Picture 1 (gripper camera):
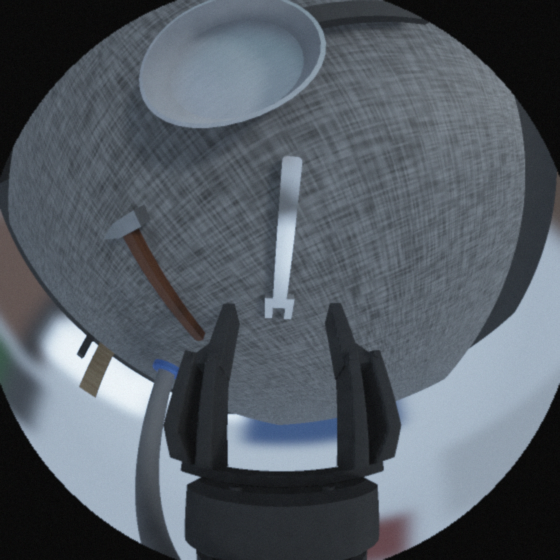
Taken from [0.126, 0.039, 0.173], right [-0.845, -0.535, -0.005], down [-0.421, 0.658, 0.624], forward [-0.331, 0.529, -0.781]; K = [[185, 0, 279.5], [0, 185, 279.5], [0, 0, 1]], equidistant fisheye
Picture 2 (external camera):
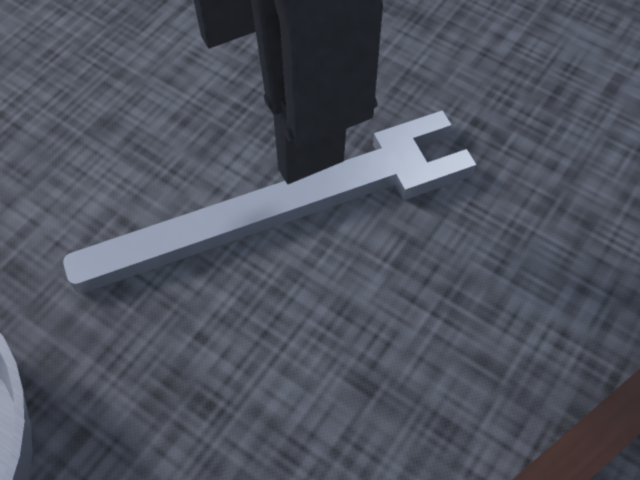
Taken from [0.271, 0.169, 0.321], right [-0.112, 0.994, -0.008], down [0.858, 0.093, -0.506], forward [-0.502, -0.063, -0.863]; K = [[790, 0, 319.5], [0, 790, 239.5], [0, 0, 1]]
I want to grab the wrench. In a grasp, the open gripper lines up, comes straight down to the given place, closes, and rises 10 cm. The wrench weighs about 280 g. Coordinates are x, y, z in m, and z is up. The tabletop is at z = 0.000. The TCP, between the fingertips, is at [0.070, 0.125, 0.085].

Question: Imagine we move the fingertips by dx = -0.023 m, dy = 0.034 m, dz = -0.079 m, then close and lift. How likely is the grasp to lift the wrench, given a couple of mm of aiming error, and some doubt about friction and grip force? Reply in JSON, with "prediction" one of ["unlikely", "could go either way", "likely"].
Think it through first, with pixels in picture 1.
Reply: Open fingertips: [255, 286] and [310, 286]
Their height above the table: 0.006 m
Way in: clear.
The fingers overlap it by 0.004 m from their tips.
Width at the pads: 0.016 m
Once gripped, the pads press on it head-on.
Weight: about 280 g
Center of mass: [283, 261], 0.035 m horizontally from the middle of where it's gripped
The pads can hold that.
Answer: {"prediction": "likely"}

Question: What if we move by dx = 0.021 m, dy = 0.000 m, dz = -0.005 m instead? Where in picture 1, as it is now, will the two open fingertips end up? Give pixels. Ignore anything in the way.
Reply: [213, 298] and [304, 298]

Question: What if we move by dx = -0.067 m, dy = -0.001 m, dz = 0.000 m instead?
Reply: [309, 340] and [377, 335]

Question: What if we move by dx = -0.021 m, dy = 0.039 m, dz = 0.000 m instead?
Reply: [242, 345] and [314, 345]

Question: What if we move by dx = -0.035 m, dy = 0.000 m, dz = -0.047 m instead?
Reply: [278, 291] and [343, 290]

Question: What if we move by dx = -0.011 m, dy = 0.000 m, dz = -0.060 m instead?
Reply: [257, 272] and [323, 271]

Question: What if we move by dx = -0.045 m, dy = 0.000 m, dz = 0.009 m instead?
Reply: [288, 342] and [365, 338]

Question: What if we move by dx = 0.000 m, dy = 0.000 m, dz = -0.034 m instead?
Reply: [244, 284] and [319, 284]

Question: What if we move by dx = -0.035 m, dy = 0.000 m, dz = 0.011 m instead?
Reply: [277, 341] and [359, 337]
